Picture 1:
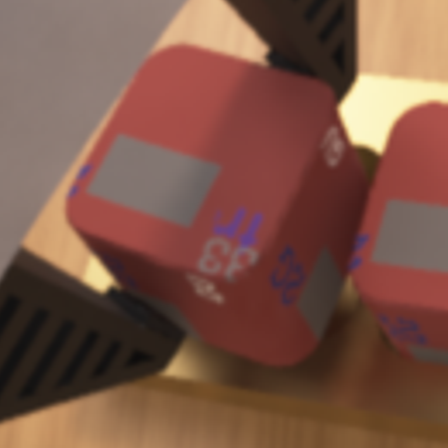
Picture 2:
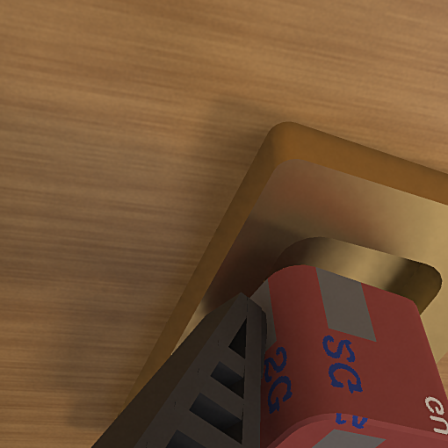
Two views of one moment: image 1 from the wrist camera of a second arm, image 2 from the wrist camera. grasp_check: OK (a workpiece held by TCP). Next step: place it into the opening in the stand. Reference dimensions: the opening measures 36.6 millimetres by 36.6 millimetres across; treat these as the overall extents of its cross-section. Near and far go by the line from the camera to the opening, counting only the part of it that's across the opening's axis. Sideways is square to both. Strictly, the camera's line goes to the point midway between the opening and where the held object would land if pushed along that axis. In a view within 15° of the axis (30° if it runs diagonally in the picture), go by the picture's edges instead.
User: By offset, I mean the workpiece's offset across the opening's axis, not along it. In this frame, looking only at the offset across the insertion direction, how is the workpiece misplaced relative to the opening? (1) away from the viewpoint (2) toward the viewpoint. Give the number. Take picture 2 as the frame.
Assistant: 2

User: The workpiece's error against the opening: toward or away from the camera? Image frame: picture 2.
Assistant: Toward

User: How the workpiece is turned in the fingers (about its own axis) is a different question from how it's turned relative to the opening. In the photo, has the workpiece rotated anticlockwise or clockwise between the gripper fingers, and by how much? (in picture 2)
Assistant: It has rotated 15° anticlockwise between the fingers.

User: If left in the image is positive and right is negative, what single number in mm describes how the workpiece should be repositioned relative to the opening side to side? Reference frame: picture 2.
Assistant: -6 mm

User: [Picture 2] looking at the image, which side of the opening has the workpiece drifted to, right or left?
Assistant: left

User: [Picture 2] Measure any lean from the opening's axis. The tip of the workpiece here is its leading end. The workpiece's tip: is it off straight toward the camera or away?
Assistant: Toward, by 4°.

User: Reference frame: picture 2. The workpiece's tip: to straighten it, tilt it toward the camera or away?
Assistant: Away, by 4°.

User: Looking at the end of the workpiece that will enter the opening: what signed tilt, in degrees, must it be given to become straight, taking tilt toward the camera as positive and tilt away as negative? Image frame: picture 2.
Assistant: -4°

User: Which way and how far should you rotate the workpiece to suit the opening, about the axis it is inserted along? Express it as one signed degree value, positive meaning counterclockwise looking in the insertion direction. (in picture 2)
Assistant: +8°

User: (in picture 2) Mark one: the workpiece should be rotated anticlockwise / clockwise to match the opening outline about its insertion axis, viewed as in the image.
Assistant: anticlockwise

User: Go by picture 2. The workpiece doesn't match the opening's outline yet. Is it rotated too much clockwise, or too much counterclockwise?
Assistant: It's rotated too much clockwise.
